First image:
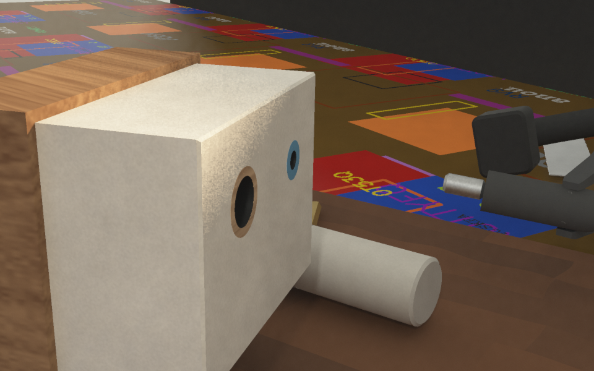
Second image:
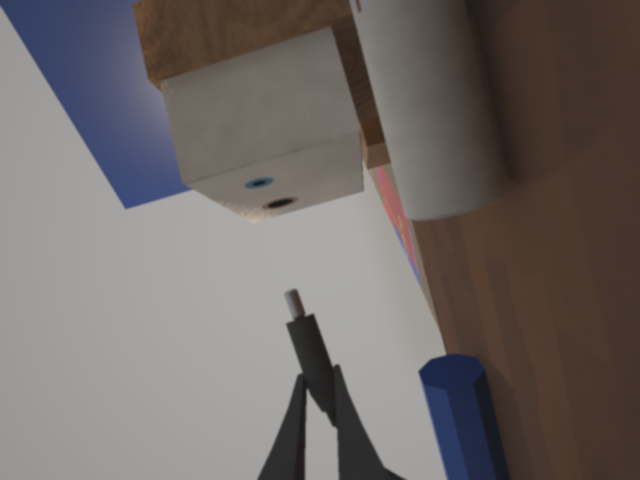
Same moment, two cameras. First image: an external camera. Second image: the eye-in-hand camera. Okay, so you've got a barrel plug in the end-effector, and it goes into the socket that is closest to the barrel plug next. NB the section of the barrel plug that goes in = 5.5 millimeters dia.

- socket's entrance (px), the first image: (293, 160)
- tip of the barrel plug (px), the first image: (444, 182)
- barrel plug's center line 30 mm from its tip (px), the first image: (557, 204)
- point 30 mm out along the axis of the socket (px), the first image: (395, 171)
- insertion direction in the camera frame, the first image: [-0.95, -0.11, 0.29]
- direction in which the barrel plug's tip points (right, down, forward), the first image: [-0.95, -0.20, 0.25]
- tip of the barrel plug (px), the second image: (290, 290)
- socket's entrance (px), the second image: (259, 183)
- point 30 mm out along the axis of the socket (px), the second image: (277, 256)
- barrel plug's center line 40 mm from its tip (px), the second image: (326, 394)
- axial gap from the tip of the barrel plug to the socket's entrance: 43.5 mm
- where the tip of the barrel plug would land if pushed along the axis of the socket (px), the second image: (263, 182)
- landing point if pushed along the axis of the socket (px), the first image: (293, 165)
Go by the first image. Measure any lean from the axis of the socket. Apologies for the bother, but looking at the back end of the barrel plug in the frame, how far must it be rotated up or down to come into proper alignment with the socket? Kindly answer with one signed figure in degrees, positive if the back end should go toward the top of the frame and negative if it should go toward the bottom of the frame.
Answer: +5.1°
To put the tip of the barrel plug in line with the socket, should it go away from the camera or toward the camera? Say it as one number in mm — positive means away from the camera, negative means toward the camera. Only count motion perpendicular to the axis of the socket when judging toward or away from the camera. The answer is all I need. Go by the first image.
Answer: -0.5
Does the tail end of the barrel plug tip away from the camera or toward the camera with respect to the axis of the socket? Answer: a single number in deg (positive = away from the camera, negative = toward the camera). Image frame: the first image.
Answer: +1.8
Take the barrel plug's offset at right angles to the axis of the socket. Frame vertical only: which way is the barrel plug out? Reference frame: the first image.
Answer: Toward the bottom
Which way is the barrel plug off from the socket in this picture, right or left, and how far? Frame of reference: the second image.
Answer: Right, 1.6 mm
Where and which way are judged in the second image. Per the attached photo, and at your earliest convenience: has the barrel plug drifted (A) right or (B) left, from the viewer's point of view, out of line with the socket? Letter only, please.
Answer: A
